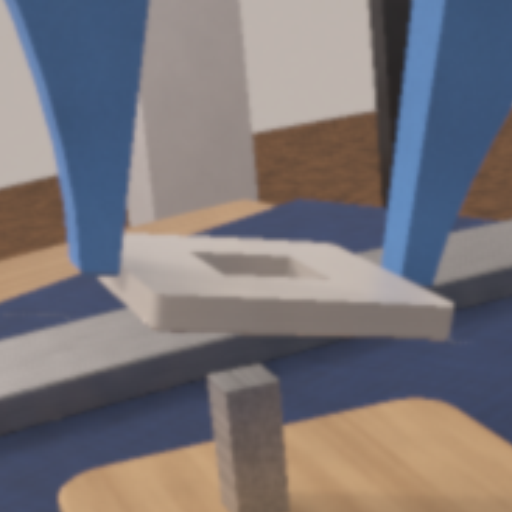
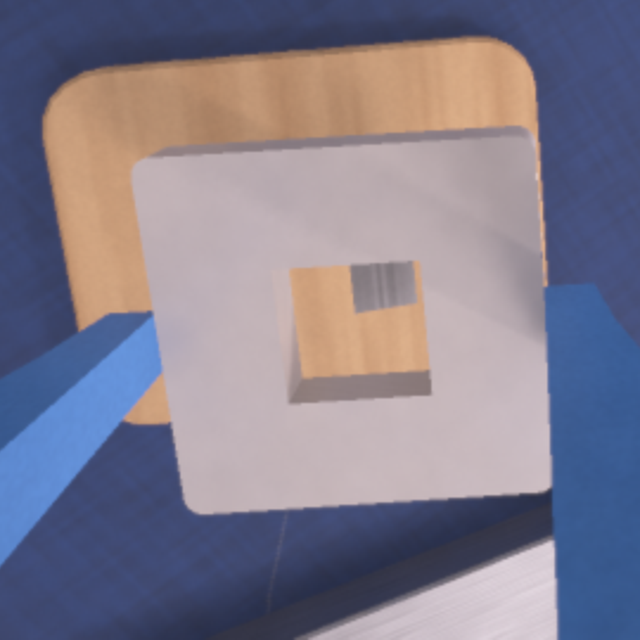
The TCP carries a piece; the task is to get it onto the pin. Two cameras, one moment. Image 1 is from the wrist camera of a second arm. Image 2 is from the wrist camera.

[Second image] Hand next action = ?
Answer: Tilt the piece's back end 12° right, pivoting on its leading end. Then push it straight on.
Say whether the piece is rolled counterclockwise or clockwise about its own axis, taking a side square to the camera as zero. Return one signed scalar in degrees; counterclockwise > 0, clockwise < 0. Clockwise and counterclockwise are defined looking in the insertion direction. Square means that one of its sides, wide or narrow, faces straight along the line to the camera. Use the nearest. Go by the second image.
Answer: +29
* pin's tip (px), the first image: (242, 377)
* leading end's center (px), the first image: (254, 297)
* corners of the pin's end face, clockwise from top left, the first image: (207, 375), (259, 364), (279, 380), (225, 392)
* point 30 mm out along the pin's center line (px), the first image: (224, 188)
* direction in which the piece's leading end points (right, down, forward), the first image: [-0.11, 0.93, 0.36]
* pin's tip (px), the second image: (383, 279)
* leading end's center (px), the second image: (363, 311)
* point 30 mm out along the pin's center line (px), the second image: (385, 413)
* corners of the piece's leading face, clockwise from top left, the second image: (152, 146), (534, 123), (554, 460), (206, 483)
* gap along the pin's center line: 13 mm
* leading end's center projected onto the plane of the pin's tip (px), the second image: (365, 264)
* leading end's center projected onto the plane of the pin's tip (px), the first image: (262, 380)
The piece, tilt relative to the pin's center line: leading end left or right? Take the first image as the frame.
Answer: left
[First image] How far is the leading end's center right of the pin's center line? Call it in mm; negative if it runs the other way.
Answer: +3
